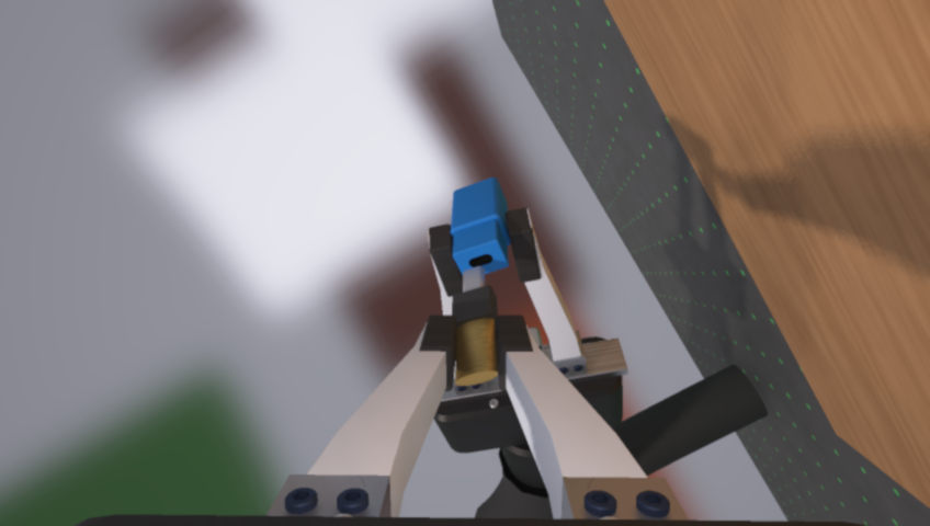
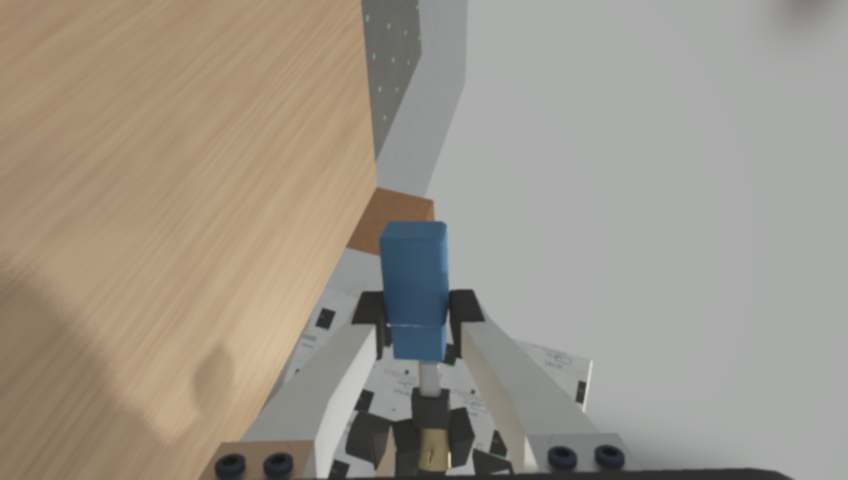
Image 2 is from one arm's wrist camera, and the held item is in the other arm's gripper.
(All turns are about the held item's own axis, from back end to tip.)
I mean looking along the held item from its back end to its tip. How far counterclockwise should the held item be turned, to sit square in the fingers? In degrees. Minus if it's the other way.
-21
